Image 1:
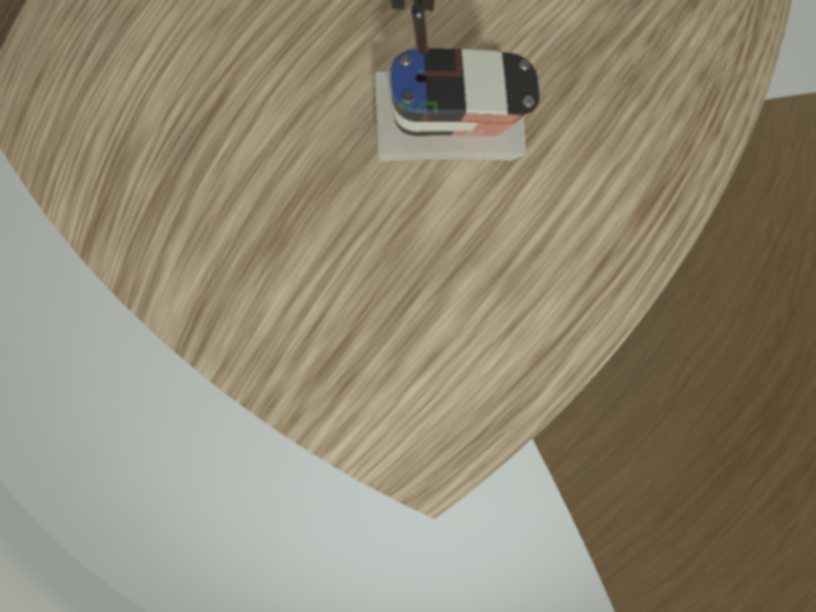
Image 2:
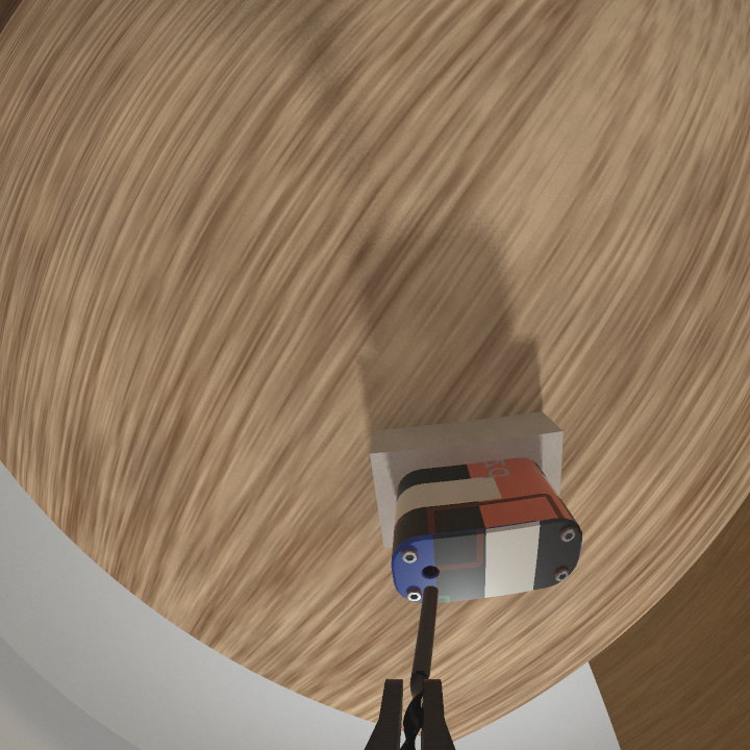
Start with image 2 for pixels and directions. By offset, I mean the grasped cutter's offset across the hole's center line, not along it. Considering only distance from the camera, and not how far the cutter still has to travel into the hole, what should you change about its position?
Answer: Move it farther from the camera
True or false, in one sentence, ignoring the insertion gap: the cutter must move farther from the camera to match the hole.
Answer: True, it must move farther from the camera.
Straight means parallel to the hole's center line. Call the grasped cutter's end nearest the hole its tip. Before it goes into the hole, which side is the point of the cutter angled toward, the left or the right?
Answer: It's angled toward the right.
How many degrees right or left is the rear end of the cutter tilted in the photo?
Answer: 6° left.
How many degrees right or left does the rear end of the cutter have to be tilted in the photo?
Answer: 6° right.
